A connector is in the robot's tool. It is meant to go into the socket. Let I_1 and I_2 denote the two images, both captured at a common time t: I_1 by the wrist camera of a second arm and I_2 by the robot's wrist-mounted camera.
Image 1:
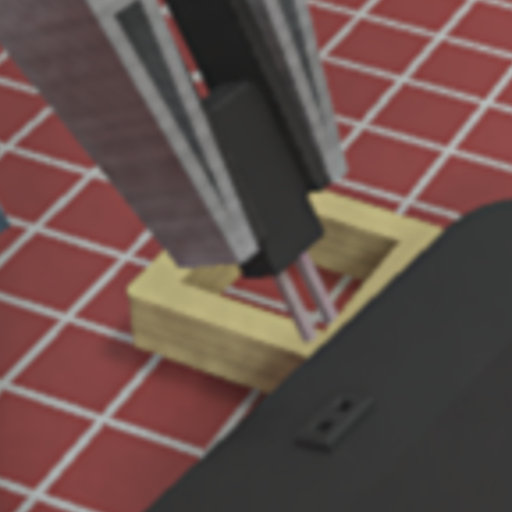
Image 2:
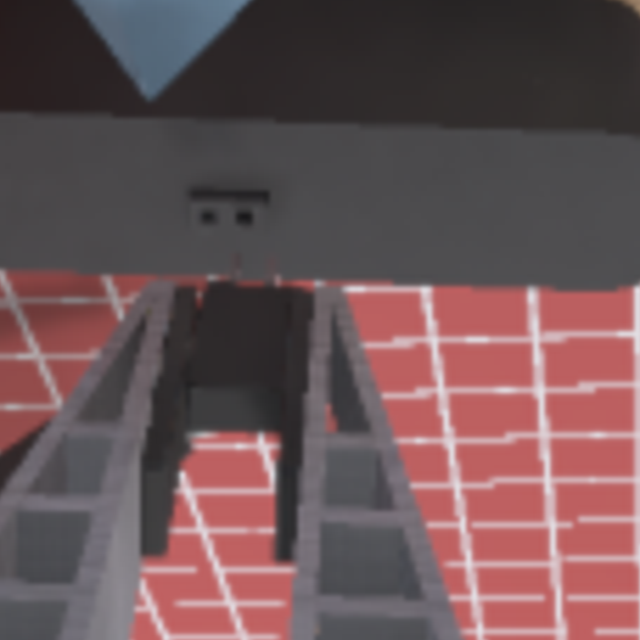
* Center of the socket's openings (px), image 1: [333, 414]
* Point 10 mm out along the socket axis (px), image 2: [218, 288]
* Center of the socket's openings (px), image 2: [226, 217]
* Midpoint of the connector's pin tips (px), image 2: [255, 258]
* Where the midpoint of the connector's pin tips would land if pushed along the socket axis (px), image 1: [338, 393]
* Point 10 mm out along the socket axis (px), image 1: [308, 329]
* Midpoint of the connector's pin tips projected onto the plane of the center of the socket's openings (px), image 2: [259, 206]
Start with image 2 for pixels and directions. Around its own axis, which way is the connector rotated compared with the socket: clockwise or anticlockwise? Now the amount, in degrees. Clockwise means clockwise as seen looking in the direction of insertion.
0 degrees
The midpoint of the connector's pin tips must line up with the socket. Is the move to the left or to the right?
Left
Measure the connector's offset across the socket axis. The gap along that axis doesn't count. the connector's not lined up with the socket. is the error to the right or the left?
to the right
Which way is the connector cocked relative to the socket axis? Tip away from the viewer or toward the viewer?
Away
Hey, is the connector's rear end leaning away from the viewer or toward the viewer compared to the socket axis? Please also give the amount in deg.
Toward, 12 degrees
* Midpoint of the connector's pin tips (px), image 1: [320, 329]
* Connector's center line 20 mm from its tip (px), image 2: [239, 378]
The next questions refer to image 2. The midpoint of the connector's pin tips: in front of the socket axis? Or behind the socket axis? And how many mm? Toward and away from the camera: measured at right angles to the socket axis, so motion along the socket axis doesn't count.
In front, 1.9 mm
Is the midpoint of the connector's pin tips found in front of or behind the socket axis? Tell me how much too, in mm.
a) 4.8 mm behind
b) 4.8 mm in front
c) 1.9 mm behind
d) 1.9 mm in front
d
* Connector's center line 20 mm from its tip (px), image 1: [232, 146]
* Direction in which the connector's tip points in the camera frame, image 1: [0.36, 0.83, 0.43]
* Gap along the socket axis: 7.6 mm
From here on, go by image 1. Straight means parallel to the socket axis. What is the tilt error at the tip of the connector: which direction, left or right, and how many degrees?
Right, 9°
